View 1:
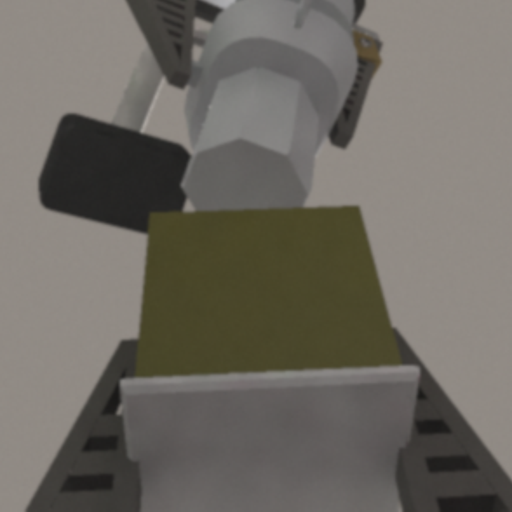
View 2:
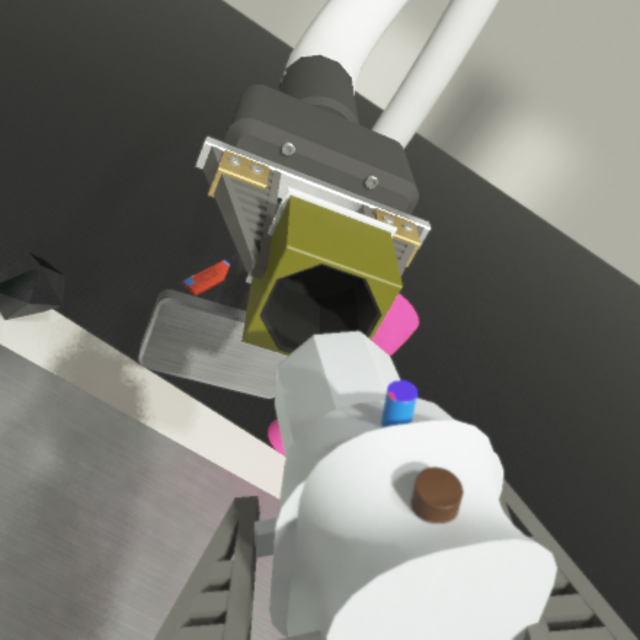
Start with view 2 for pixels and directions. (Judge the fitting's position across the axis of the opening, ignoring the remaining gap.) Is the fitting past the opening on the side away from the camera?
No

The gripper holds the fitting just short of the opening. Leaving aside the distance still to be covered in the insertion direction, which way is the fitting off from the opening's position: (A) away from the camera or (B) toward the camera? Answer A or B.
B

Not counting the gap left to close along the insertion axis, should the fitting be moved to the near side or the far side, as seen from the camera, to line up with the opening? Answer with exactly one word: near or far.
far

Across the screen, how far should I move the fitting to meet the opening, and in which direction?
2.1 mm to the left

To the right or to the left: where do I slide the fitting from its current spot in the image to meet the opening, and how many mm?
To the left, 2.1 mm

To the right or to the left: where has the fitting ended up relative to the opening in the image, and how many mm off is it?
To the right, 2.1 mm

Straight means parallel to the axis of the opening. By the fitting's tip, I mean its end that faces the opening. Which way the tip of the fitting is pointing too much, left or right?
It points too much to the left.

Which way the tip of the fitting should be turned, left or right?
It should be turned to the right.

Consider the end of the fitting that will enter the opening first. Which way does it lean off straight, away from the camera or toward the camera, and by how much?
Toward the camera, 2°

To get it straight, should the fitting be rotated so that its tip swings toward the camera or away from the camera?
Away from the camera
